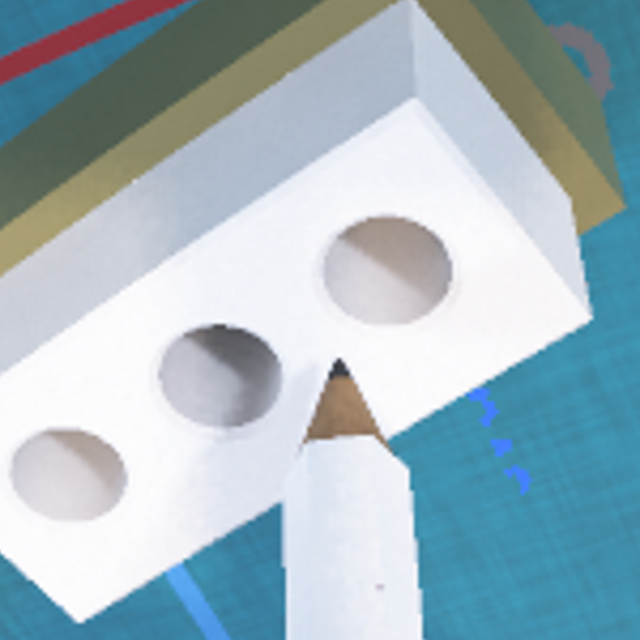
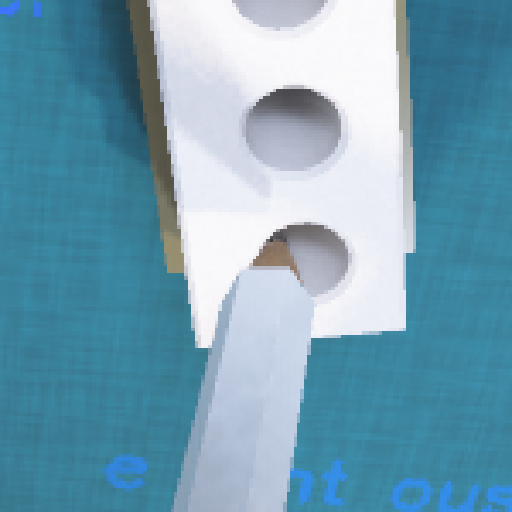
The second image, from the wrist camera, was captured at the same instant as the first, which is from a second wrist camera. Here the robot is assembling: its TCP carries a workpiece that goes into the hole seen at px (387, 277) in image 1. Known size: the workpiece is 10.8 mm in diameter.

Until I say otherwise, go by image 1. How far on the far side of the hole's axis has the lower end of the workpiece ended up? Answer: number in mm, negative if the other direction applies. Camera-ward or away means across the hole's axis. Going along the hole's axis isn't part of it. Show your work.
Image 1: leading end at (339, 363), hole at (387, 277)
Image 2: leading end at (280, 236), hole at (304, 265)
Let g be the gap along the axis, d the offset away from image 1's camera, and s the offset to the right in image 1
s ≈ -4.4 mm
In image 1 it looks 7.7 mm out along the axis: 0.51 g + 0.86 d + 0.02 s = 7.7
In image 2 it looks -3.8 mm out along the axis: 0.58 g - 0.51 d + 0.64 s = -3.8
Solving: g = 4.1 mm, d = 6.6 mm
Answer: +6.6
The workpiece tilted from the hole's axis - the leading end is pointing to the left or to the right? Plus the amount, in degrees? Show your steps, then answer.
Leading end at (339, 363)
30 mm back along its center line: (353, 616)
If it were straight, that would be at (335, 574)
The difference has a component of 18.1 px to the right
At about 12.71 px/mm, that's 18.1 / 12.71 = 1.4 mm
Its back end leans asin(1.4 / 30) = 3° that way, so its leading end points to the left
Answer: left, 3°
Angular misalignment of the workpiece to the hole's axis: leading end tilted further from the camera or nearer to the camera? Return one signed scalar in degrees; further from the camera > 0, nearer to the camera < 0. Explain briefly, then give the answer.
Leading end at (339, 363)
30 mm back along its center line: (353, 616)
If it were straight, that would be at (335, 574)
The difference has a component of 45.6 px further from the camera
At about 9.7 px/mm, that's 45.6 / 9.7 = 4.7 mm
Its back end leans asin(4.7 / 30) = 9° that way, so its leading end points nearer to the camera
Answer: -9
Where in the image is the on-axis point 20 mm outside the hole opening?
(390, 402)
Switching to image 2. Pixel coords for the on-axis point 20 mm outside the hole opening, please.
(316, 364)
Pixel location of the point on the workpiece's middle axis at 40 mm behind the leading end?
(241, 444)
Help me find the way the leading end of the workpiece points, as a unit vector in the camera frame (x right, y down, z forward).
[0.21, -0.61, 0.77]
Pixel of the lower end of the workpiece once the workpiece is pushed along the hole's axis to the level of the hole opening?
(278, 218)
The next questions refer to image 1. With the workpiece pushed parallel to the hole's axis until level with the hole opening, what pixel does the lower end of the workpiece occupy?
(339, 339)
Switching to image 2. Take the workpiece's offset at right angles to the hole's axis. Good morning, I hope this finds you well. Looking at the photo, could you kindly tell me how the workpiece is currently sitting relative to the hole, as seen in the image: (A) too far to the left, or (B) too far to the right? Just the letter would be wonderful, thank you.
A
